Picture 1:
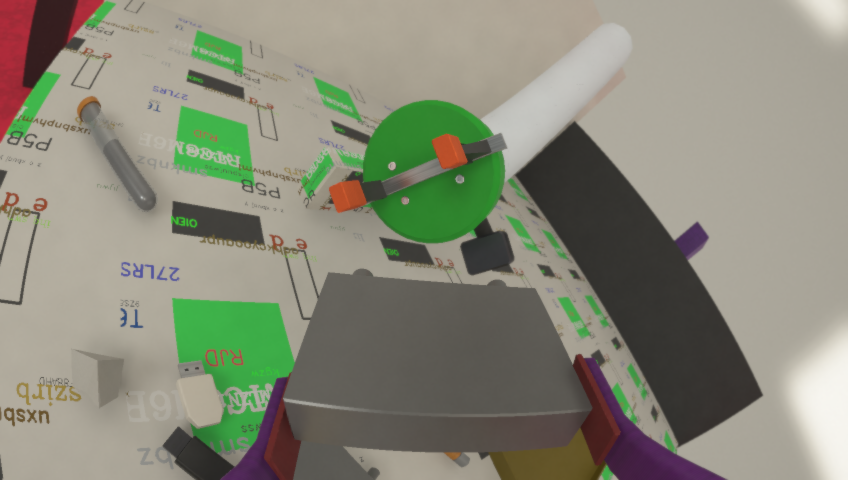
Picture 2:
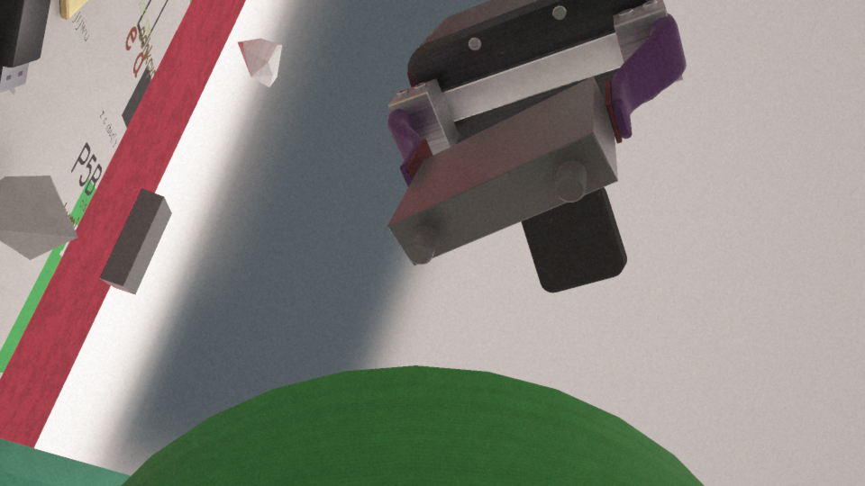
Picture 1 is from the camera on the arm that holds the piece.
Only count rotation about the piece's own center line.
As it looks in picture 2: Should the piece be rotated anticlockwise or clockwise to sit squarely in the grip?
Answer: Clockwise
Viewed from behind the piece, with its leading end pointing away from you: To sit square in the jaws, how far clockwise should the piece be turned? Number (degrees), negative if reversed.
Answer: -9
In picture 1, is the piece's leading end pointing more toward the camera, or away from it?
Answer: Away
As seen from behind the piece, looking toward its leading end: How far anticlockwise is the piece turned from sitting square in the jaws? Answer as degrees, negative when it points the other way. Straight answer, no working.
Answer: -9
